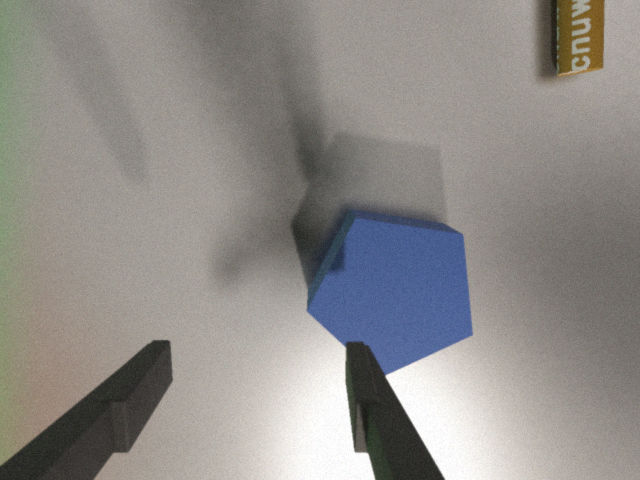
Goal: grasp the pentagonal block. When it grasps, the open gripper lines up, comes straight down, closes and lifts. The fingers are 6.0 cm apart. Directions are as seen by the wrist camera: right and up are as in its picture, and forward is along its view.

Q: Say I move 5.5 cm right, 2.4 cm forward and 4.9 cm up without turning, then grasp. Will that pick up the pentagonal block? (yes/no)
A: yes

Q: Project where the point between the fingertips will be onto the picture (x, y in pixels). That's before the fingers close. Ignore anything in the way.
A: [404, 223]

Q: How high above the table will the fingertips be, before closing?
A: 1.9 cm

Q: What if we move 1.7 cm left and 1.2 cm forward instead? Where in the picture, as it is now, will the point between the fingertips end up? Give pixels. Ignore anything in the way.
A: [217, 352]
